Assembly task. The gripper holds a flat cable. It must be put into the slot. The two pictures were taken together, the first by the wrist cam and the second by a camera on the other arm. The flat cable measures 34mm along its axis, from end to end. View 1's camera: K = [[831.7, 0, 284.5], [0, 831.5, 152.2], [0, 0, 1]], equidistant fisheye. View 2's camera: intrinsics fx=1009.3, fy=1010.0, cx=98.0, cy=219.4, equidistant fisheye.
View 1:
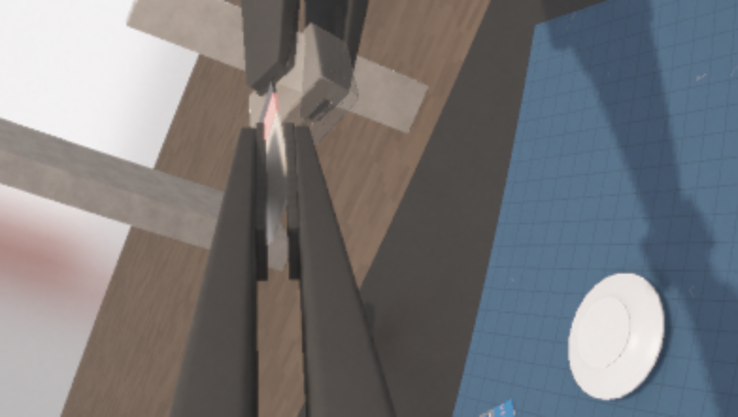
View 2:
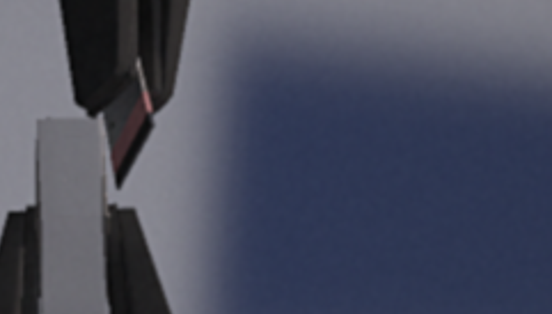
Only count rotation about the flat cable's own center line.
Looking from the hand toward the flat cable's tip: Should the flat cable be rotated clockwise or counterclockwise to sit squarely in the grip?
Counterclockwise

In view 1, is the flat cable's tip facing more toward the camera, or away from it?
Away

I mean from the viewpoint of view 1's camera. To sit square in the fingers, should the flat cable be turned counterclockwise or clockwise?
Counterclockwise

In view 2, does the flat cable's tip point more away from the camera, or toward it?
Toward
